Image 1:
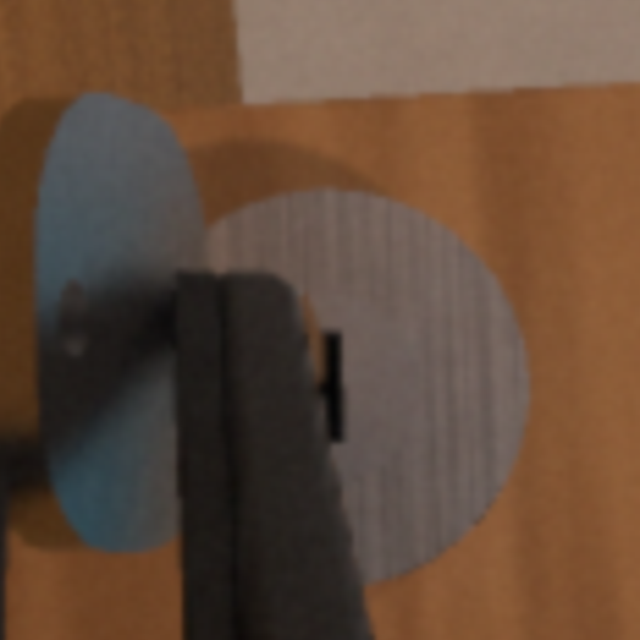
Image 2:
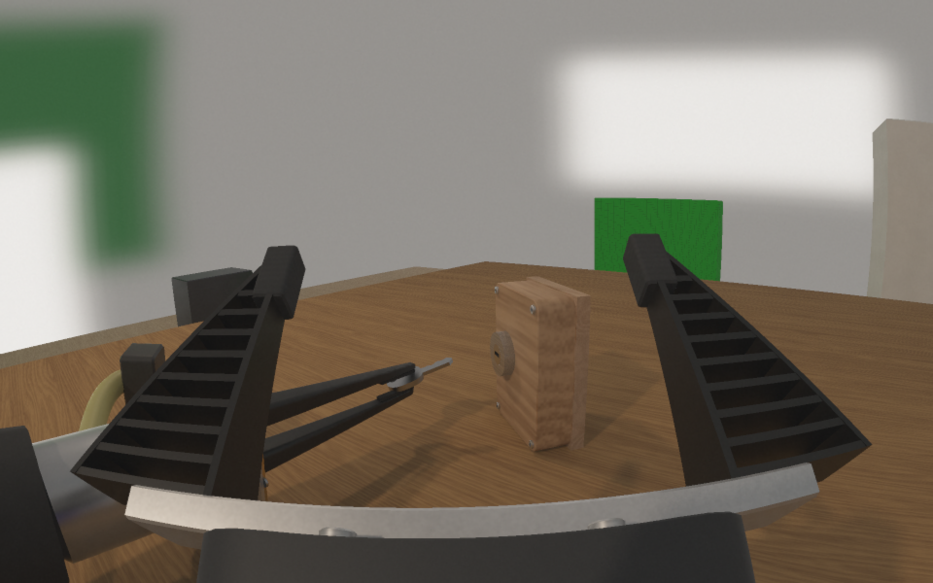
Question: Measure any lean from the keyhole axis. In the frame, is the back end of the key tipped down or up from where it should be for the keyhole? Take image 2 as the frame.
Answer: down
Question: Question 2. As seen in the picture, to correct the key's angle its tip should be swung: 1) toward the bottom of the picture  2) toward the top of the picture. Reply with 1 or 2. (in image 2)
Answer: 1
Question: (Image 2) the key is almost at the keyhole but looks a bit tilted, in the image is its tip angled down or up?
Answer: its tip is angled up.
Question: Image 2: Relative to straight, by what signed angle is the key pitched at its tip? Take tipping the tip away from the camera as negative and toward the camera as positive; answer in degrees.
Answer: +5°
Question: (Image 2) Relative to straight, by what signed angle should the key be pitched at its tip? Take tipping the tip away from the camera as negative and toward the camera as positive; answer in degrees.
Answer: -5°
